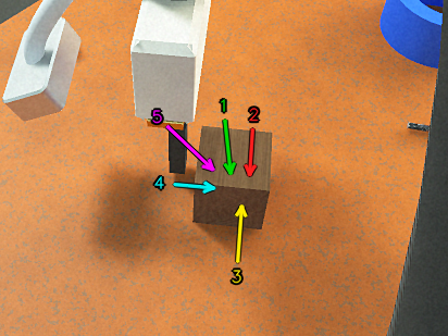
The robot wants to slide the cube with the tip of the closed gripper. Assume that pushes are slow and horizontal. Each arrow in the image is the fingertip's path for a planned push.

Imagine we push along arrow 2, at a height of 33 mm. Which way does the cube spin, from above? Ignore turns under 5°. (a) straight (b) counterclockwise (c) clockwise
c
